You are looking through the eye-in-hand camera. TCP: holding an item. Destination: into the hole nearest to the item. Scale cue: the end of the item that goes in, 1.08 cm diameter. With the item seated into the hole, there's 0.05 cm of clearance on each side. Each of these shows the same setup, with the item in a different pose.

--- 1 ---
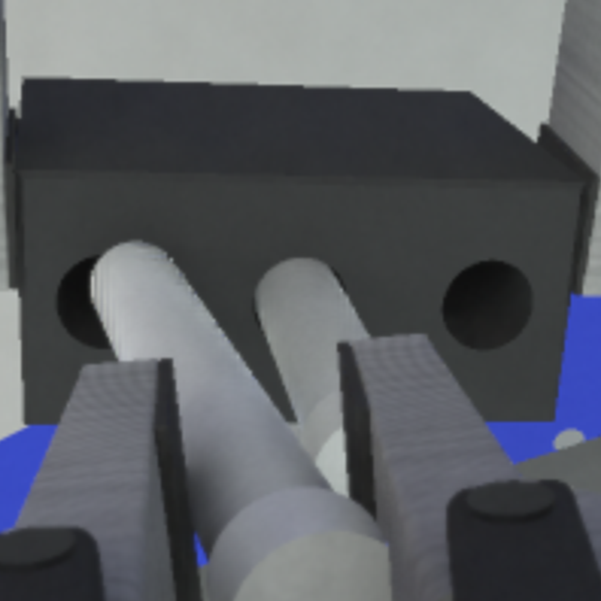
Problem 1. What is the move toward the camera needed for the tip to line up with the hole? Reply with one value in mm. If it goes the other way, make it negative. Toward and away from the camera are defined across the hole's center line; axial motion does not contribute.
-2
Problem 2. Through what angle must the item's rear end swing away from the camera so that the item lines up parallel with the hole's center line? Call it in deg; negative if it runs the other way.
3
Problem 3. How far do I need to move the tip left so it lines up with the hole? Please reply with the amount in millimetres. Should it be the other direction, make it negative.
4
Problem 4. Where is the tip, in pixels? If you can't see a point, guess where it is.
(134, 285)
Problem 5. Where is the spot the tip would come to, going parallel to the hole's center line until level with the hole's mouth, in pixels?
(134, 282)

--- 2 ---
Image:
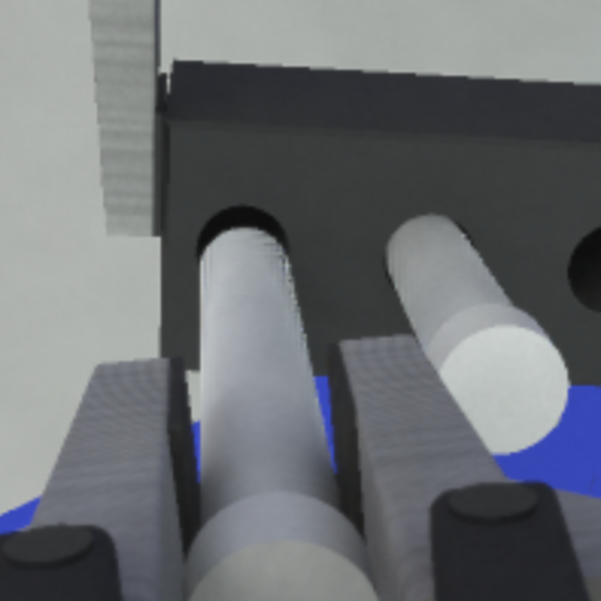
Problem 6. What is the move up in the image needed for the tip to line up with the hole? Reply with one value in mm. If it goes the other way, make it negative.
0
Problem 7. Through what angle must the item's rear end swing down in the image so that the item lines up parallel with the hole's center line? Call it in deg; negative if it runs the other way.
0
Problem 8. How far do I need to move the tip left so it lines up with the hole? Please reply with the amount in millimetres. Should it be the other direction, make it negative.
0
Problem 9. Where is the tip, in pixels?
(244, 270)
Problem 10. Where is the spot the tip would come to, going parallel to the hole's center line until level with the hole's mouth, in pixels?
(243, 252)

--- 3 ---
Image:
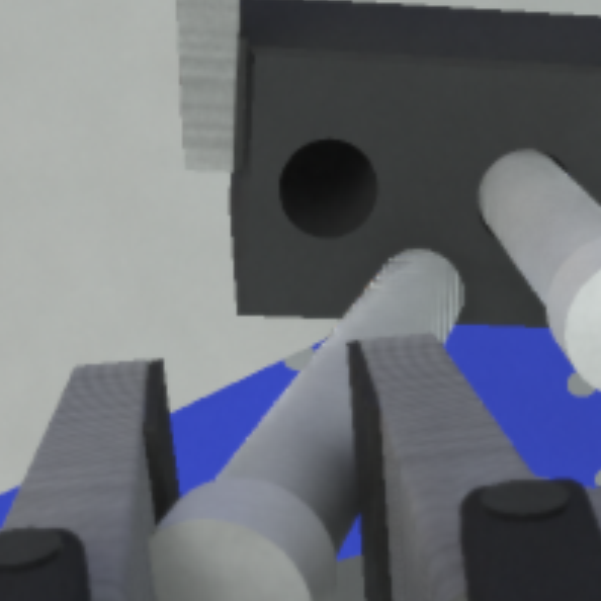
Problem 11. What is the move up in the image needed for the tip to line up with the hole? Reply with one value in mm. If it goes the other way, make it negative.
12
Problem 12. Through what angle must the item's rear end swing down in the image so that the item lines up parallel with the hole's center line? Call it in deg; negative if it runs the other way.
3
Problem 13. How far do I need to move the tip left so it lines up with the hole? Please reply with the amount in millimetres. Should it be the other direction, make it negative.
11
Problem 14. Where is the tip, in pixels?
(419, 292)
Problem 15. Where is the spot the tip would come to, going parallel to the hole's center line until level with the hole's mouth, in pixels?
(416, 285)
